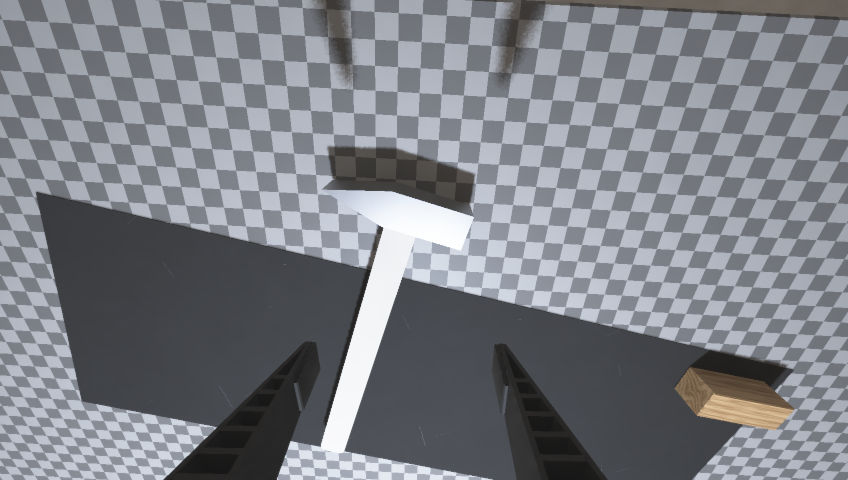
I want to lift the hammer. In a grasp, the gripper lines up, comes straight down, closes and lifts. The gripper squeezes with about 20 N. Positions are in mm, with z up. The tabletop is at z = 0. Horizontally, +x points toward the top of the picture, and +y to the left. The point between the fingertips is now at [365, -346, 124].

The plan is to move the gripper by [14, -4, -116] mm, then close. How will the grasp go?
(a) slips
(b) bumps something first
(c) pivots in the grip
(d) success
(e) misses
d
